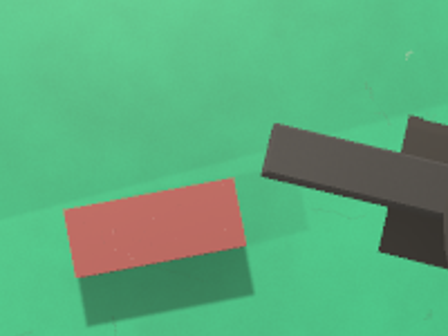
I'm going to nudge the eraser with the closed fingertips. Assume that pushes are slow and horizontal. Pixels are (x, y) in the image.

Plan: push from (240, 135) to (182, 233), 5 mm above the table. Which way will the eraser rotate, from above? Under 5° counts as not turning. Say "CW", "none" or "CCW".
CW

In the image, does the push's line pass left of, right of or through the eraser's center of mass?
Right of it

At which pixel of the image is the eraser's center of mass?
(155, 228)

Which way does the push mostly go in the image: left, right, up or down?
down
